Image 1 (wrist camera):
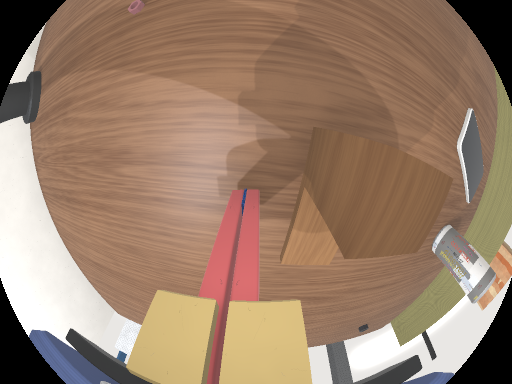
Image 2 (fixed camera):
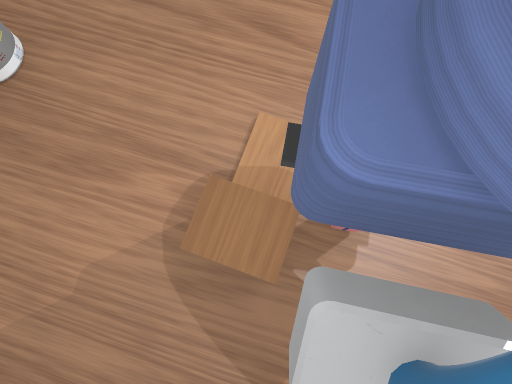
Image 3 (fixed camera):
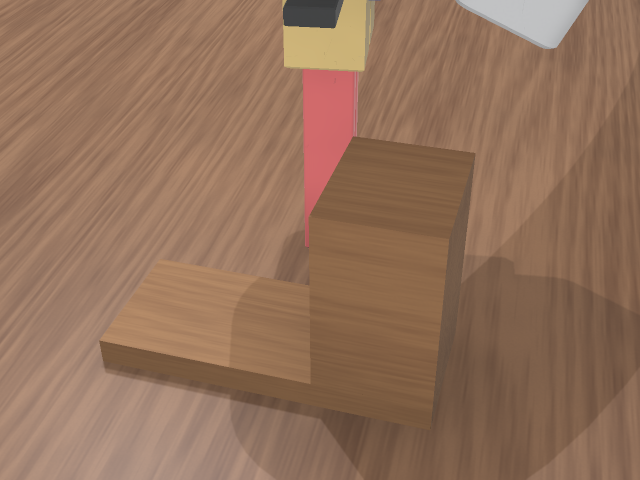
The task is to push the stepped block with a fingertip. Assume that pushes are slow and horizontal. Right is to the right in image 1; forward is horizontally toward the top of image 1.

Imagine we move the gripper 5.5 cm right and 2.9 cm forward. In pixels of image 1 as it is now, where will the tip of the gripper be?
(327, 163)

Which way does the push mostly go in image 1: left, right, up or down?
right

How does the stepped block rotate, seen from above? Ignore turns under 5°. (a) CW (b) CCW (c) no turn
a

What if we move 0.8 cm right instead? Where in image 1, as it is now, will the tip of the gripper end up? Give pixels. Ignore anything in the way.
(257, 200)

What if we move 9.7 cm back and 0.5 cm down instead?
(249, 278)

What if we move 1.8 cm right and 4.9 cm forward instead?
(274, 128)

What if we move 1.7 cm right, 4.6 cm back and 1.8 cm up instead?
(269, 263)
